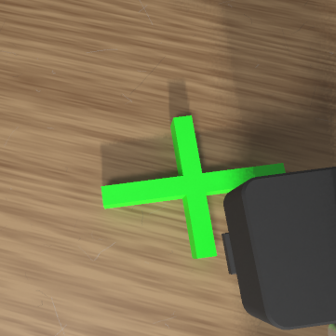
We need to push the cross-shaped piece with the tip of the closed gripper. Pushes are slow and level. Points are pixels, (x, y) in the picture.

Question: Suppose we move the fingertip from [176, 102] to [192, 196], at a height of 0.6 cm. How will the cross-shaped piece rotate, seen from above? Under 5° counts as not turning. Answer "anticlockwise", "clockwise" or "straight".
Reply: straight

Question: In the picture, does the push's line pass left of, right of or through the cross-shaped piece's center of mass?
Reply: Through it

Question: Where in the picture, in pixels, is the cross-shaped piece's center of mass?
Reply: [191, 186]

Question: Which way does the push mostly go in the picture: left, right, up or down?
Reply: down
